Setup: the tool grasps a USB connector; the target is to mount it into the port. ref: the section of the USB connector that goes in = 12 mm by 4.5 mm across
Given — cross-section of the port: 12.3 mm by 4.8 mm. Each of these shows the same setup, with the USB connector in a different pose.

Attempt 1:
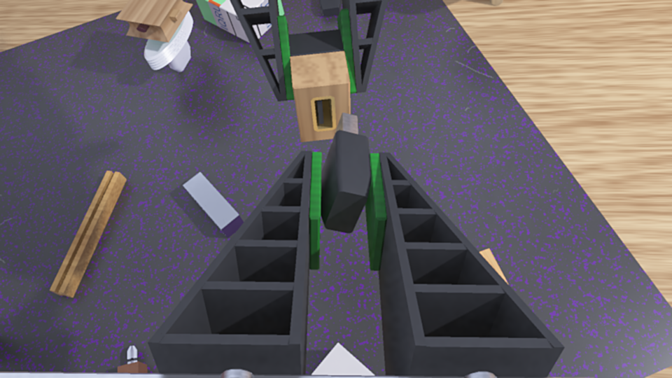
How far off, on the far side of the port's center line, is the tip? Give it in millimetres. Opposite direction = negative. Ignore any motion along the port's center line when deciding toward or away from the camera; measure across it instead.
2.4
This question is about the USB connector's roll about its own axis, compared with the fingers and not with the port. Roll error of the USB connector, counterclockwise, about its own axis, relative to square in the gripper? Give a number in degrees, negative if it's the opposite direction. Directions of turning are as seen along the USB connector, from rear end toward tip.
-15
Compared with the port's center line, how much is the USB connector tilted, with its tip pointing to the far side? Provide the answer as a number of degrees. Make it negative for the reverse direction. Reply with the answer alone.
14

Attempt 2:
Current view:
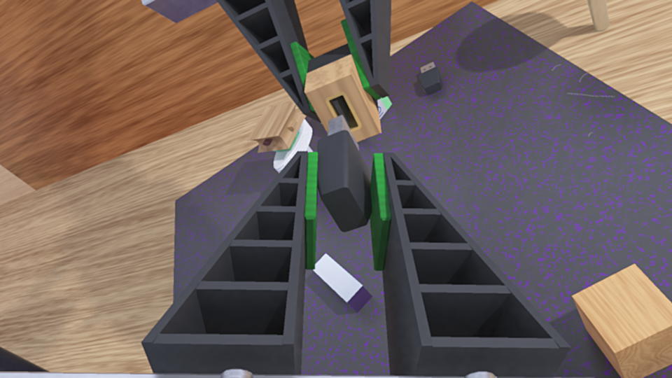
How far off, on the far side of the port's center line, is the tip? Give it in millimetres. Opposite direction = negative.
-0.1
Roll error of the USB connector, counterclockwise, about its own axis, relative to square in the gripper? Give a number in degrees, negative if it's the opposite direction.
27
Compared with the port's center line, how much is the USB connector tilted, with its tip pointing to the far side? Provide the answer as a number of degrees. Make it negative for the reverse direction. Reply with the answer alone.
0

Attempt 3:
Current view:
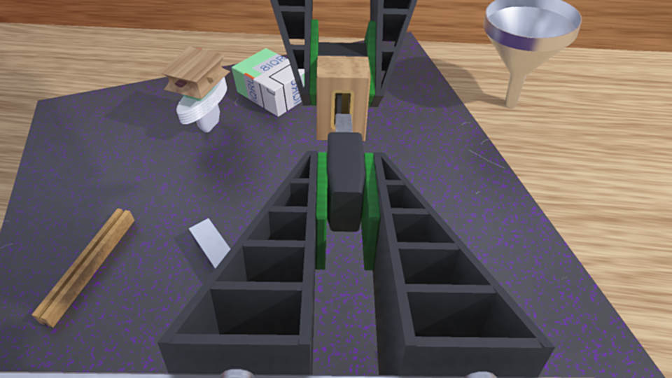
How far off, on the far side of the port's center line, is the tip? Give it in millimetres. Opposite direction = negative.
0.0
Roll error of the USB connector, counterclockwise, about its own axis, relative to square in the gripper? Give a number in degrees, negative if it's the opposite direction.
0
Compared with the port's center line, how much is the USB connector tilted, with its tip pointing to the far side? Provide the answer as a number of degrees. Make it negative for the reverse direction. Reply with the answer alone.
0

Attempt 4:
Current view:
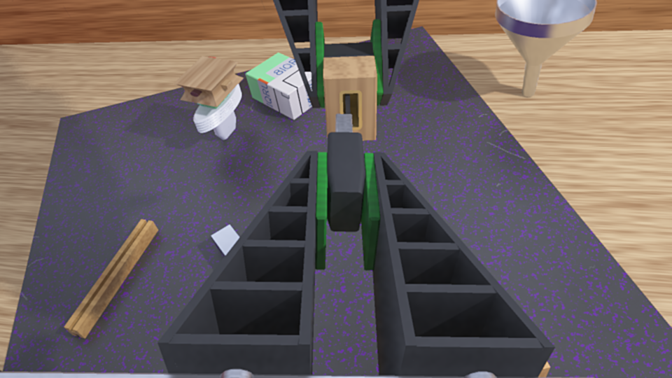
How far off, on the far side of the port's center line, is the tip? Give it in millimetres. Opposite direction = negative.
-0.2
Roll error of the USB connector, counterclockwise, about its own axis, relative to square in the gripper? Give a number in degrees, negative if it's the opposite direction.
0
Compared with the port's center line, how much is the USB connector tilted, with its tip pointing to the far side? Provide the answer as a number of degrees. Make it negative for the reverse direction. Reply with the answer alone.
0

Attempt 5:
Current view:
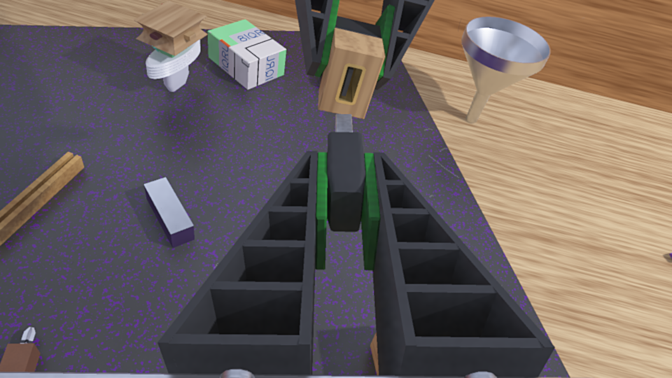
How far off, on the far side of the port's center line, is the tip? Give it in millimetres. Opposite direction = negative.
3.7
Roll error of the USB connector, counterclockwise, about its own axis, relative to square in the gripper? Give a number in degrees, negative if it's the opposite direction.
0
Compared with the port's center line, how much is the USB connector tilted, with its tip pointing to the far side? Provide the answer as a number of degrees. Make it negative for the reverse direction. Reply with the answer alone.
1

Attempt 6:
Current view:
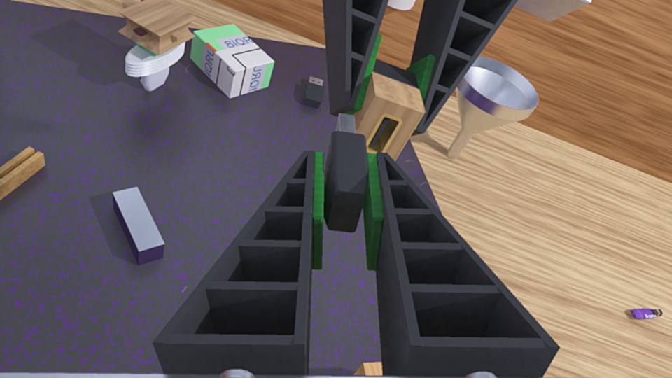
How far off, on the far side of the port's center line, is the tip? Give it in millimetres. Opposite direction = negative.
-2.9
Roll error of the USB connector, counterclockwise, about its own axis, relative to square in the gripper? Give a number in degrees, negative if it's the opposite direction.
-8
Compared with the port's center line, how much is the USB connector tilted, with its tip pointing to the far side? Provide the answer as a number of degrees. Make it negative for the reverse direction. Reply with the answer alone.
0

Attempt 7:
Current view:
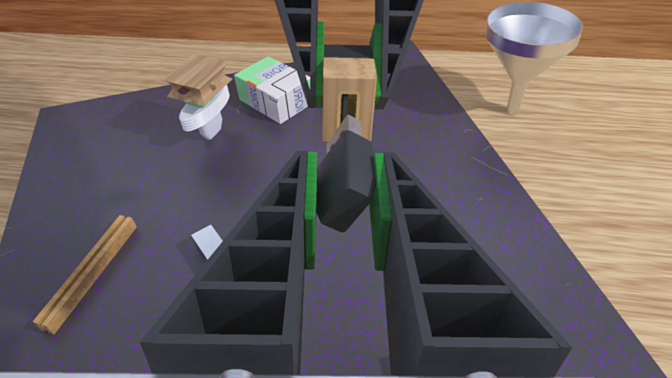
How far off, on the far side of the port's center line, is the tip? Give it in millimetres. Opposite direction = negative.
0.4
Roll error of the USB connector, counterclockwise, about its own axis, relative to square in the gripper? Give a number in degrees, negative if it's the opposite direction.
-29
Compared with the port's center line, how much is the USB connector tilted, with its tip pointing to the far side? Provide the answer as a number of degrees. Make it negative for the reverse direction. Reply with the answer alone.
0

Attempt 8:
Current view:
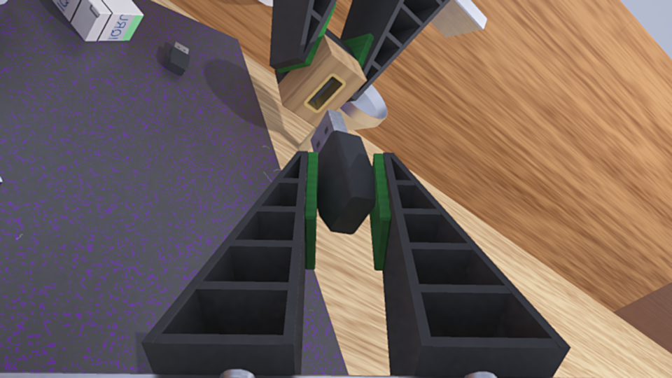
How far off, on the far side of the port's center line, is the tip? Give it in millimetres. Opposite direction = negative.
-1.8
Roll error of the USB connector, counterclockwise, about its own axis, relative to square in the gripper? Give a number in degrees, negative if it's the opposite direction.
-25
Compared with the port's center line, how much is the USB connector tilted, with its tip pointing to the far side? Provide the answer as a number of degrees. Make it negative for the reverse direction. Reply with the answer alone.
-4
